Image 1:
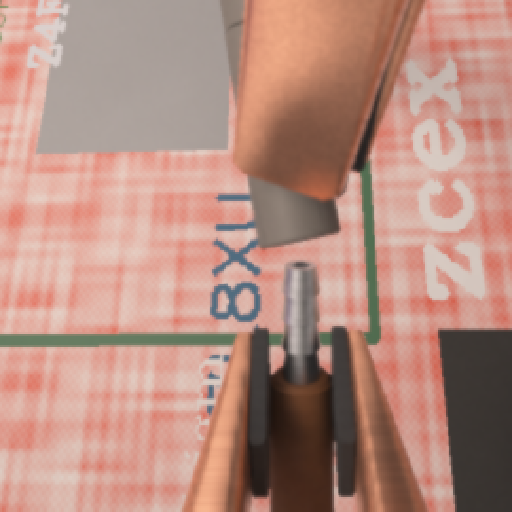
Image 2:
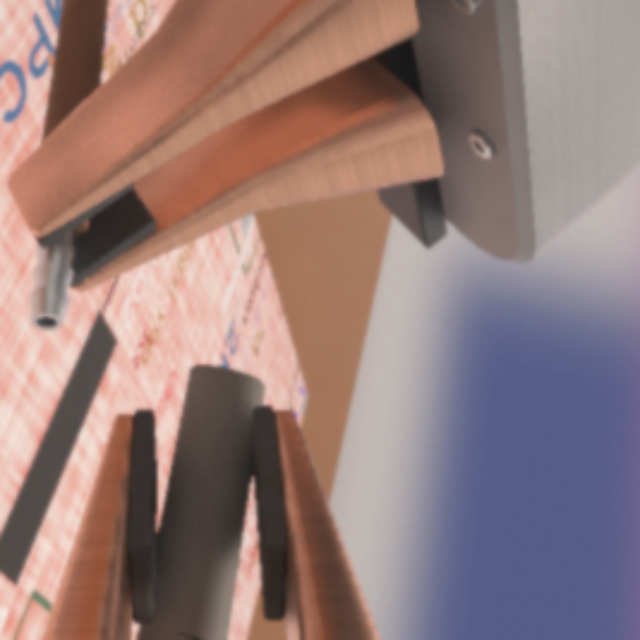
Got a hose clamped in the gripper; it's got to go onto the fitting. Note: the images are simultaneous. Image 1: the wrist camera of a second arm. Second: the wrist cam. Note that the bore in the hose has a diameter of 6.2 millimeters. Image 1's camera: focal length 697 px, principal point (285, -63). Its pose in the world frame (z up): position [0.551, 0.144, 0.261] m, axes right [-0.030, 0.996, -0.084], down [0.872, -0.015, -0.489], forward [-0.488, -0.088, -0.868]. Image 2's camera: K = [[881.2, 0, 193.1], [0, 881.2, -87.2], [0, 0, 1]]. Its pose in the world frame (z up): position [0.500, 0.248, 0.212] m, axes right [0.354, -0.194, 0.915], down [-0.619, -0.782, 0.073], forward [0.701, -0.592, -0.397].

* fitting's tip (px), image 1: (300, 265)
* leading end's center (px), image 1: (300, 241)
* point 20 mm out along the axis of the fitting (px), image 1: (299, 124)
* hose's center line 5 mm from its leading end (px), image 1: (291, 194)
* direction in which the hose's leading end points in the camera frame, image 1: [0.19, 0.89, -0.41]
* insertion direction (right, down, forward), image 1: [0.00, 0.99, -0.13]
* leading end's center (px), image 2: (228, 375)
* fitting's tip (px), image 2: (46, 322)
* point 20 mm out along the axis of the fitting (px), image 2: (26, 486)
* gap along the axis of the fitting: 10.6 mm
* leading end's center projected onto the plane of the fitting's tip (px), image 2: (224, 293)
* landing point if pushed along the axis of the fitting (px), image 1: (301, 342)
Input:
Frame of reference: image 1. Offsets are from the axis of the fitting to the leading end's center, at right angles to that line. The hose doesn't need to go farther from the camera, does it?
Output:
Yes, it does.
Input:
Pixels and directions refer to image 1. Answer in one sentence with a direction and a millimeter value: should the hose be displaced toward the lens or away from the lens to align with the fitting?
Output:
It should be displaced 25.0 mm away from the lens.
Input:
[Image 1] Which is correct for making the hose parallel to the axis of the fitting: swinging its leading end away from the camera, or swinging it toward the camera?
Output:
away
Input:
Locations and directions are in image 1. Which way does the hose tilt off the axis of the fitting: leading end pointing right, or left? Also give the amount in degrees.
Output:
right, 11 degrees
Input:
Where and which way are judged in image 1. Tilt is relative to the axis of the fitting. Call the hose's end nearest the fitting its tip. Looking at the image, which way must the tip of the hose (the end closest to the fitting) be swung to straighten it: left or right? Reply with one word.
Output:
left
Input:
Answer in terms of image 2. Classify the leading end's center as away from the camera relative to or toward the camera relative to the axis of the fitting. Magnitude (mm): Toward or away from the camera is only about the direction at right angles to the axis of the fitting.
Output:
toward, 8.1 mm
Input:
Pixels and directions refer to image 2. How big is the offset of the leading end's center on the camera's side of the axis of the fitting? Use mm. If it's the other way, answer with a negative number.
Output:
+8.1
